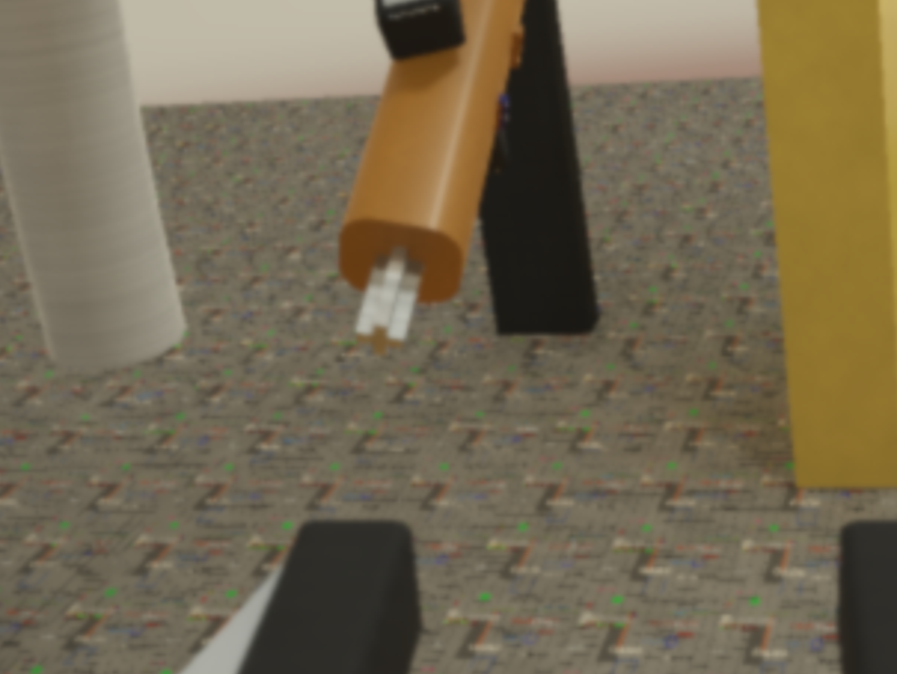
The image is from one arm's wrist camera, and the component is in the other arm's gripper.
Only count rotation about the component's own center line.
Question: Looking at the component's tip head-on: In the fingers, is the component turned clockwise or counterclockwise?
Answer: clockwise
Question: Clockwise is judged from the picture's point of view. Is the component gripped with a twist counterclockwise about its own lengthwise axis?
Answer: no
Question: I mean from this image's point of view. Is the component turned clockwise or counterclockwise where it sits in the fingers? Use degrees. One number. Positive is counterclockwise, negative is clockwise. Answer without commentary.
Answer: -18
